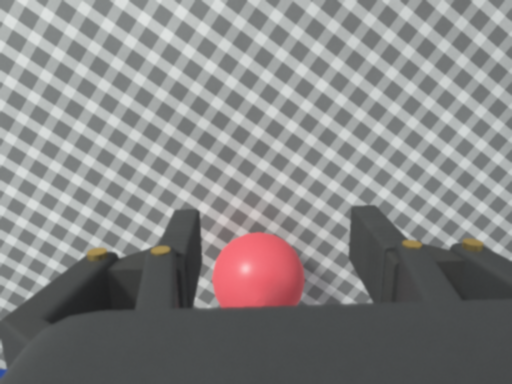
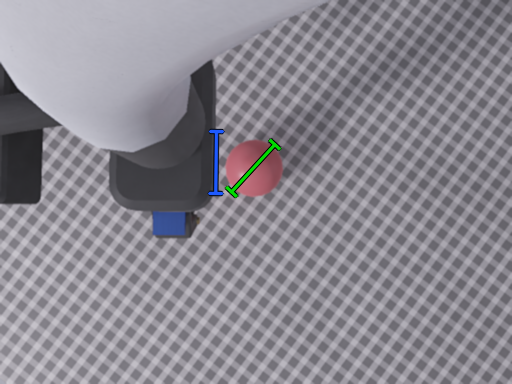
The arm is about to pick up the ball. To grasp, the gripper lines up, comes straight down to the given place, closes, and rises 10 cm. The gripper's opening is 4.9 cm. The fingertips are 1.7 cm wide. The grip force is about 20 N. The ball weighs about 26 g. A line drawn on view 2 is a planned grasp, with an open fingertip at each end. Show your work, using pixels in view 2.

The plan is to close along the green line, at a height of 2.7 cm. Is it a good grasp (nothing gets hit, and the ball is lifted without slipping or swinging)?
Open fingertips: (231, 191) and (274, 144)
Way in: clear.
The fingers overlap it by 1.7 cm from their tips.
Width at the pads: 4.1 cm
Once gripped, the pads press on it about 10° from head-on.
Weight: about 26 g
Center of mass: (254, 168), 0.0 cm horizontally from the middle of where it's gripped
The pads can hold that.
Answer: Yes
